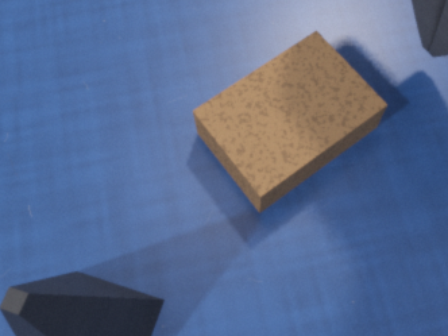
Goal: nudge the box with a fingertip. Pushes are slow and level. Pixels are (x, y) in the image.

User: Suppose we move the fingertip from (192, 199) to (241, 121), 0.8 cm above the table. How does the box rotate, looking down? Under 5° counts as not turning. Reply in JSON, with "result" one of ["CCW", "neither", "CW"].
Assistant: {"result": "CW"}
